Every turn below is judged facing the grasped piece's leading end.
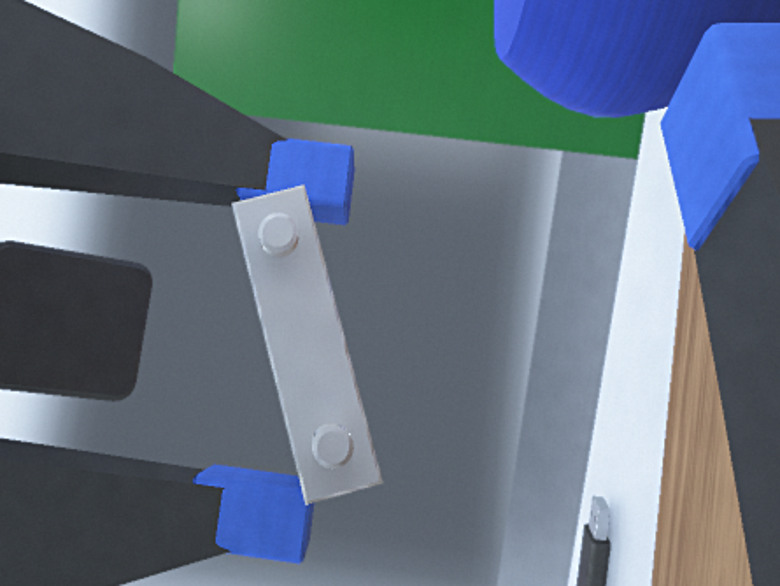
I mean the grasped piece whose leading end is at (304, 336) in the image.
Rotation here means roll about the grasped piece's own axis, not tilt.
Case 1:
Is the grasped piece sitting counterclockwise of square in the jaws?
Yes
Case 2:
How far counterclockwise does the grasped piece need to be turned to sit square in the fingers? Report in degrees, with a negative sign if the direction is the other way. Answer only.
-22
